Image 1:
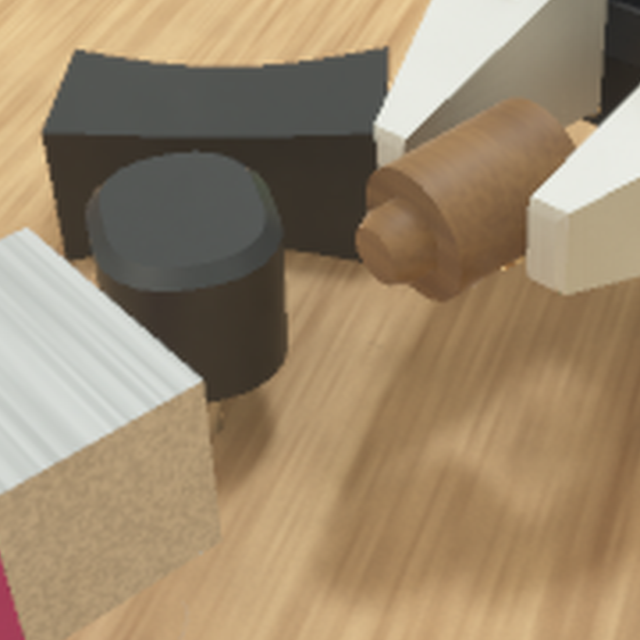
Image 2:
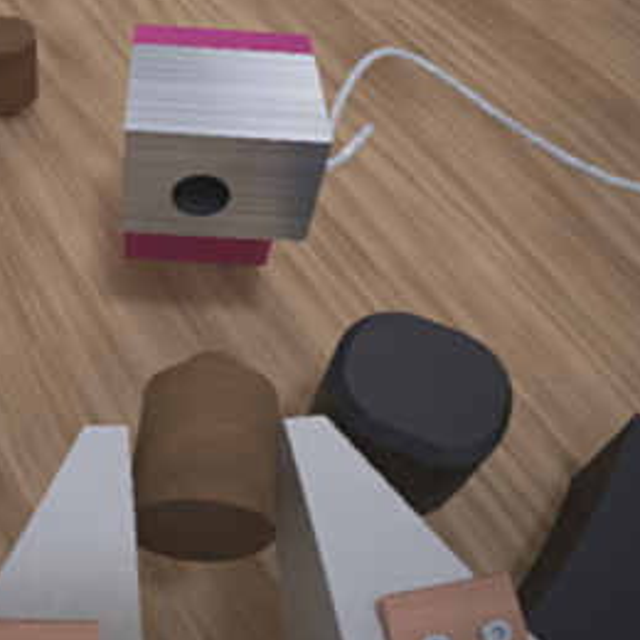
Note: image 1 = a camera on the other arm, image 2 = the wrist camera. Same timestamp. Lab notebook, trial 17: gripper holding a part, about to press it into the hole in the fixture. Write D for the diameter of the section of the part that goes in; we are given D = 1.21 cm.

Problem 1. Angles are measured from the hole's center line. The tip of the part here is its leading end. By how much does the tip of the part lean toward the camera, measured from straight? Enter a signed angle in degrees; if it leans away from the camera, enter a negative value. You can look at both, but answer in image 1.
-6°
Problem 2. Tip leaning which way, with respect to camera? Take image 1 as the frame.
Away from the camera.
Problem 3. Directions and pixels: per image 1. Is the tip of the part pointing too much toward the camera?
No
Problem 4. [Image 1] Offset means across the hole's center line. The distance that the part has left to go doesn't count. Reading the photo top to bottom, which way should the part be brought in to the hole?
Toward the bottom
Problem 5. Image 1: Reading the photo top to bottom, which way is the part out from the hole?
Toward the top
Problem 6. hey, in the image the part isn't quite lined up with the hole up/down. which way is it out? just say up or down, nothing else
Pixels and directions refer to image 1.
up
